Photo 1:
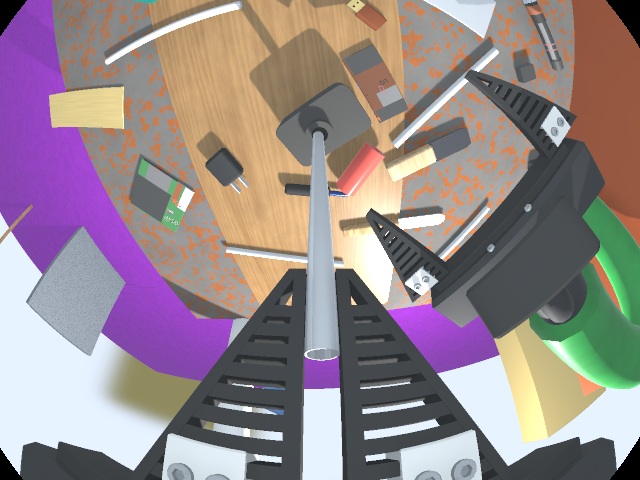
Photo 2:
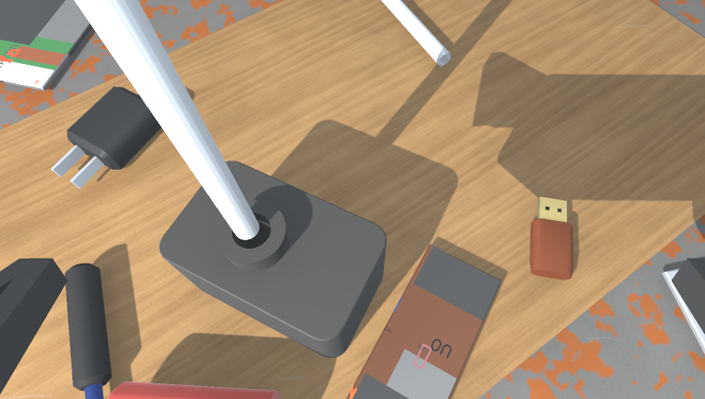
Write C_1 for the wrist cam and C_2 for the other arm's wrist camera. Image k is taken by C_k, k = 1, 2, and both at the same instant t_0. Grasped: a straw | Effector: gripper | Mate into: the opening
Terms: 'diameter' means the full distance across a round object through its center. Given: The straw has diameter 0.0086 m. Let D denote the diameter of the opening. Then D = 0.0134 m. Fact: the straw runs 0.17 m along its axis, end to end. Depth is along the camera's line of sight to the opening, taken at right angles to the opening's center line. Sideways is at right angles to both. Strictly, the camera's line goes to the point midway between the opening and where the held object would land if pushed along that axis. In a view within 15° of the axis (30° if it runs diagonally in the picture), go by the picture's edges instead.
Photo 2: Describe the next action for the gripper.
It's lined up and straight, so slide it straight in.
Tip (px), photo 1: [318, 136]
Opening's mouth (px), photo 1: [319, 134]
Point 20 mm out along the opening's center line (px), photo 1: [320, 141]
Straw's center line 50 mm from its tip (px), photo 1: [318, 157]
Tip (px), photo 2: [246, 228]
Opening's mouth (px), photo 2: [251, 230]
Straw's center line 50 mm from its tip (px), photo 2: [195, 144]
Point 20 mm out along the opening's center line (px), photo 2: [236, 203]
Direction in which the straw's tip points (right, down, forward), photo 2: [0.02, 0.45, 0.89]
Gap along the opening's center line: 0.2 mm
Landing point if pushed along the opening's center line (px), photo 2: [247, 228]
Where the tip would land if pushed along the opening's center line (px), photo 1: [318, 136]
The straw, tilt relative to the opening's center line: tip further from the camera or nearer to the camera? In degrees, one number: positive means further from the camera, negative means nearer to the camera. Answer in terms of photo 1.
0
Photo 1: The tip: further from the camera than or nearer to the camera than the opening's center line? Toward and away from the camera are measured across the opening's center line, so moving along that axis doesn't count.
Further
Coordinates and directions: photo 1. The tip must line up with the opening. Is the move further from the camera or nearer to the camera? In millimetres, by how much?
Nearer, 1.1 mm
